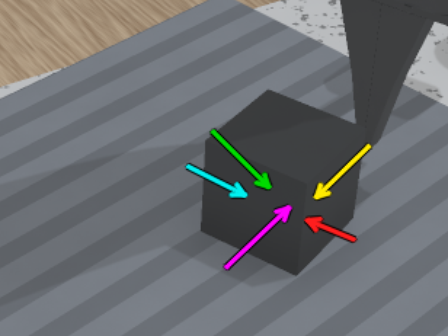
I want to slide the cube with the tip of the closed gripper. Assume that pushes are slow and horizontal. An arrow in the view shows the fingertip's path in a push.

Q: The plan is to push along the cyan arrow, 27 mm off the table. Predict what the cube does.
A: It slides, and turns counterclockwise by about 15° (seen from above).
